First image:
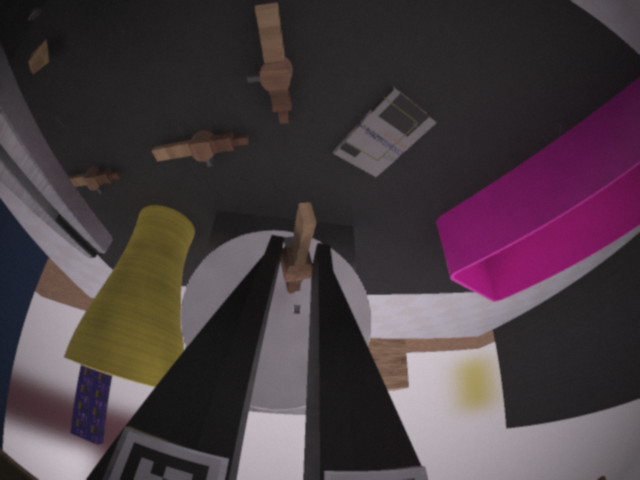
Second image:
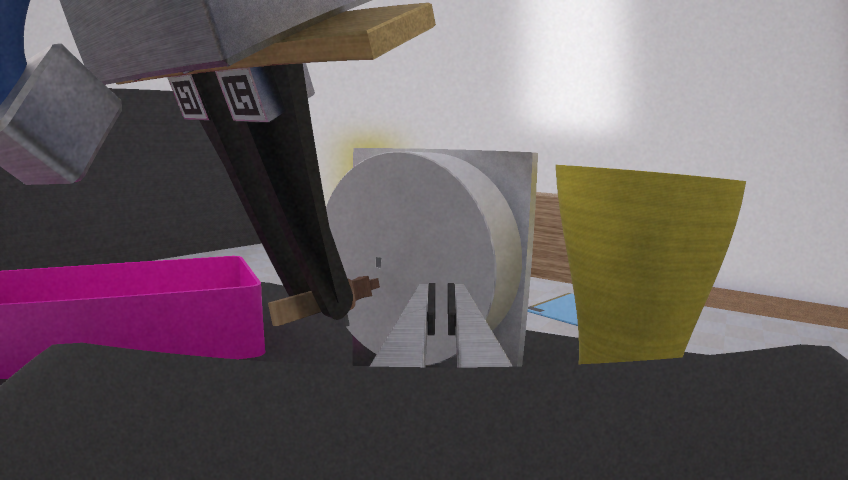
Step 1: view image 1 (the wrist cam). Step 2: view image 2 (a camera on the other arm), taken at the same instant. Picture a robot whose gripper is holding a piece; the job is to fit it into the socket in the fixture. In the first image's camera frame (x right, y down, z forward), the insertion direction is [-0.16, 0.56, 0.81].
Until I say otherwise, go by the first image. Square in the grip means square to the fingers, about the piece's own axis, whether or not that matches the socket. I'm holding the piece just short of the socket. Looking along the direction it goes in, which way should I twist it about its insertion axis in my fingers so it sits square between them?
Clockwise
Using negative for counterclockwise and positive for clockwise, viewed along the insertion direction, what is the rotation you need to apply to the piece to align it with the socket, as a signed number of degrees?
+14.2°
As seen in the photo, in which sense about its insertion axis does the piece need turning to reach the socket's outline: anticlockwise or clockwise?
clockwise
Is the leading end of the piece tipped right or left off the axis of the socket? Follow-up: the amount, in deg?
right, 0.1°
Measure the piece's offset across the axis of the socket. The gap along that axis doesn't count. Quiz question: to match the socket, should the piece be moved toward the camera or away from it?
Toward it
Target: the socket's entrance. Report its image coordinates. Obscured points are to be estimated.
(296,309)
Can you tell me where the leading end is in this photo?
(290,289)
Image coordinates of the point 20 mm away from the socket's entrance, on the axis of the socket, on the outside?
(301,293)
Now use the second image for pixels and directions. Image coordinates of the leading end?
(377,282)
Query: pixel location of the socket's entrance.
(378,262)
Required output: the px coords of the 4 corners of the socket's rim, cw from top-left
(375,257), (381,258), (380,268), (375,267)
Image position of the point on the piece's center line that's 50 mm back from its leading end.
(294,307)
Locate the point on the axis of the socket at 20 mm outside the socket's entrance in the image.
(349,270)
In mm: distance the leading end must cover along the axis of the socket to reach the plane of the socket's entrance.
6.0 mm
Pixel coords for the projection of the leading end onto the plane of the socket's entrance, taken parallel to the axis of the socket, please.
(385,280)
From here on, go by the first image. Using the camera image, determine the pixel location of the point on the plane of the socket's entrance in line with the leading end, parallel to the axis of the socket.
(289,294)
